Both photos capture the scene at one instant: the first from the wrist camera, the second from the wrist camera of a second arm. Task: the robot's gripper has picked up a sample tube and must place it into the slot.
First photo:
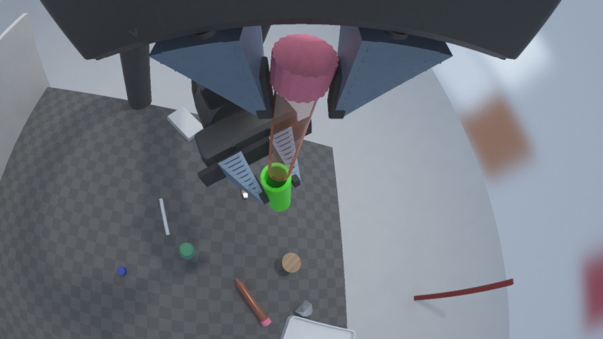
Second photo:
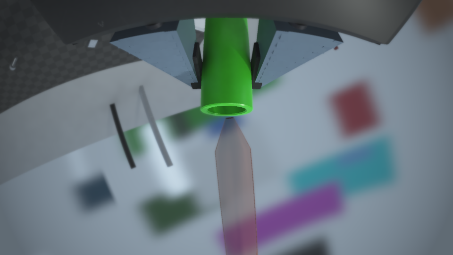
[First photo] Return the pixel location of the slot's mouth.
(275, 176)
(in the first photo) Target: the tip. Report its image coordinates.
(278, 176)
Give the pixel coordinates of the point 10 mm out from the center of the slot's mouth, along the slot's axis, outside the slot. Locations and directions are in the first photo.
(275, 172)
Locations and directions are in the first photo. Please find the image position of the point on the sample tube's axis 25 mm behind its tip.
(280, 163)
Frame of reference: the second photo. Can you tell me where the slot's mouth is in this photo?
(226, 111)
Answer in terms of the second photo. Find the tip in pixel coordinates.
(229, 117)
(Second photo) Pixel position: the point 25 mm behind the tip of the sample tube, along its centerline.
(235, 174)
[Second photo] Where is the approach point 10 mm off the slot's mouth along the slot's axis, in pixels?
(226, 134)
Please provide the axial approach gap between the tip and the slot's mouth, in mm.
2.8
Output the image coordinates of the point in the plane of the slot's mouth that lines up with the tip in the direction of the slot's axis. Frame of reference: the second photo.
(229, 111)
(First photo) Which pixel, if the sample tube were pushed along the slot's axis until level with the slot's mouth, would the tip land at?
(278, 177)
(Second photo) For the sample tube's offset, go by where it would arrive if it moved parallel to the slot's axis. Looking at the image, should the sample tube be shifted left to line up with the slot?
Yes
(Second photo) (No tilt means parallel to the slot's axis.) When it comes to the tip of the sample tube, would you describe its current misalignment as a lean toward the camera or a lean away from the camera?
Toward
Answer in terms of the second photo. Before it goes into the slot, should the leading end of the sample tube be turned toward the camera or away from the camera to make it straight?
away
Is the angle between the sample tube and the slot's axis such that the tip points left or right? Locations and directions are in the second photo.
left
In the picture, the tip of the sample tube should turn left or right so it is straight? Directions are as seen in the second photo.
right
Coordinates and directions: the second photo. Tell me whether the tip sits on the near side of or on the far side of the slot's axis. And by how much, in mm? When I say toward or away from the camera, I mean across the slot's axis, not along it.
1.6 mm to the far side
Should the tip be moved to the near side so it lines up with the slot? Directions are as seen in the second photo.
yes
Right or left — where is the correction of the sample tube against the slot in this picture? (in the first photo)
Left
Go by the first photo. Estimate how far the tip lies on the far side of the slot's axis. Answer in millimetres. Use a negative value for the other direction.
-1.0
